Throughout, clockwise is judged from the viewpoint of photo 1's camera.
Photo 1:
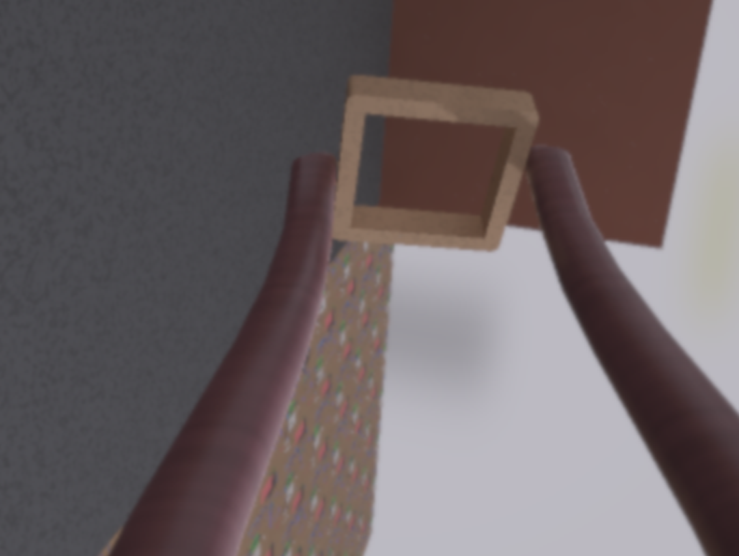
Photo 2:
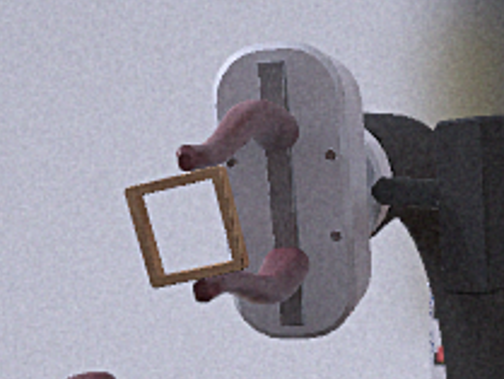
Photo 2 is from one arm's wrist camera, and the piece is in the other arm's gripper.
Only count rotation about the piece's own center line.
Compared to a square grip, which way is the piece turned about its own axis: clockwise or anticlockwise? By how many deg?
Clockwise, 8.7°
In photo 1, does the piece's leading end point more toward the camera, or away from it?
Away
